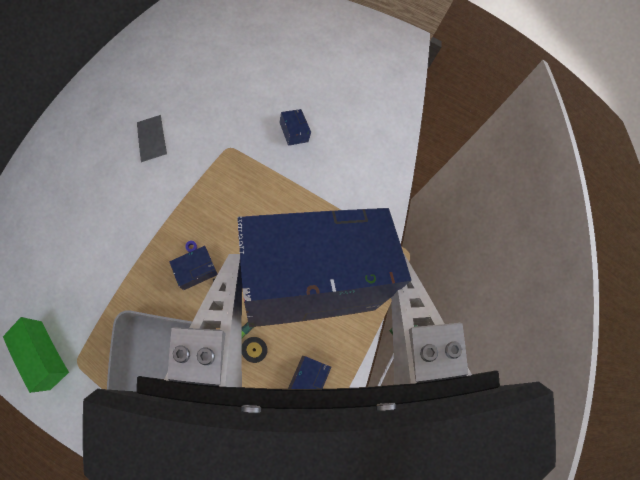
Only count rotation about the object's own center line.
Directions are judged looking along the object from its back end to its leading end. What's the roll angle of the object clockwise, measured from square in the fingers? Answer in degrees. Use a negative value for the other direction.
10
